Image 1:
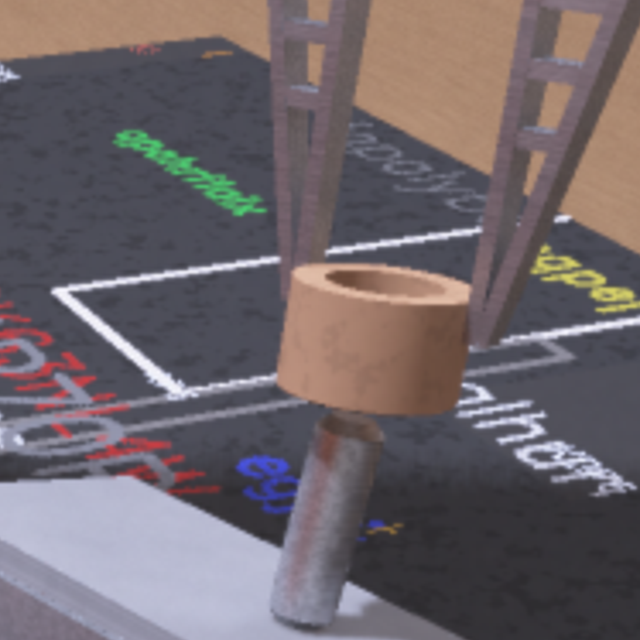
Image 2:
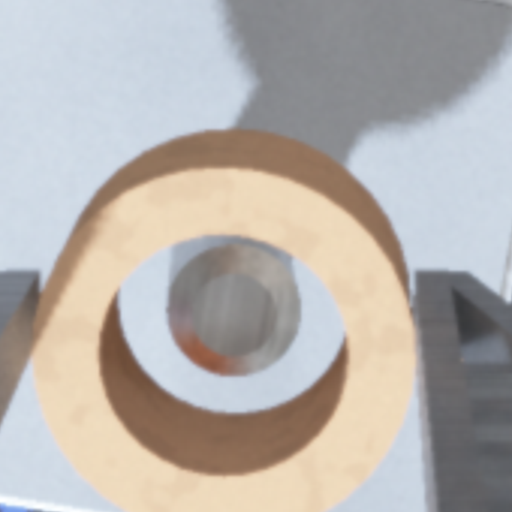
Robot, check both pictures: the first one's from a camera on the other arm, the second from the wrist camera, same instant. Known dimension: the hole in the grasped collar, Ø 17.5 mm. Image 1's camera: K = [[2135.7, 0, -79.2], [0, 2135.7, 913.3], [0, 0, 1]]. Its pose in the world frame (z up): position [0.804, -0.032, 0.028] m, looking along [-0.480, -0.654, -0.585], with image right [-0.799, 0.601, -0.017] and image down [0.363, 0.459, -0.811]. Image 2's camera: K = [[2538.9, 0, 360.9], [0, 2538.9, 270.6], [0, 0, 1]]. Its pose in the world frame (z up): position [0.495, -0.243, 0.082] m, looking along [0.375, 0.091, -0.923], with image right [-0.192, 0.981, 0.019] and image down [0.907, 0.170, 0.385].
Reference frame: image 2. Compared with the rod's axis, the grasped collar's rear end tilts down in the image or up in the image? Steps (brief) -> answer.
Leading end at [234, 301]
10 mm back along its center line: [227, 335]
If it were straight, that would be at [236, 325]
The difference has a component of 9.7 px down in the image
At about 13.65 px/mm, that's 9.7 / 13.65 = 0.7 mm
Its rear end leans asin(0.7 / 10) = 4° that way, so its leading end points up in the image
Final answer: Down

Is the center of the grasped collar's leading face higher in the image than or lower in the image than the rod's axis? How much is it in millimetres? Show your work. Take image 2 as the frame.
Leading end at [234, 301], rod at [234, 315]
Gap along the axis ≈ 3.7 mm
Pushed straight on, it lands at [233, 293]
Its miss has a component of 22.0 px up in the image
Scale that way ≈ 12.73 px/mm
Offset = 22.0 / 12.73 = 1.7 mm
Final answer: Higher, 1.7 mm

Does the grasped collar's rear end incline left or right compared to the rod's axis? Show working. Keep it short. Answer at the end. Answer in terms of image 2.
Leading end at [234, 301]
10 mm back along its center line: [227, 335]
If it were straight, that would be at [236, 325]
The difference has a component of 8.8 px left
At about 13.9 px/mm, that's 8.8 / 13.9 = 0.6 mm
Its rear end leans asin(0.6 / 10) = 3° that way, so its leading end points right
Final answer: Left
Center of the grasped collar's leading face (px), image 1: [366, 392]
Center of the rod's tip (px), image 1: [353, 417]
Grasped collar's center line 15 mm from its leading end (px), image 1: [384, 288]
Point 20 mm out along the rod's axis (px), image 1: [390, 281]
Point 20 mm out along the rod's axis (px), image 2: [238, 366]
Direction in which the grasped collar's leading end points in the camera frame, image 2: [0.00, -0.23, 0.97]
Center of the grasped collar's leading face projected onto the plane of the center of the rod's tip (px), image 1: [359, 416]
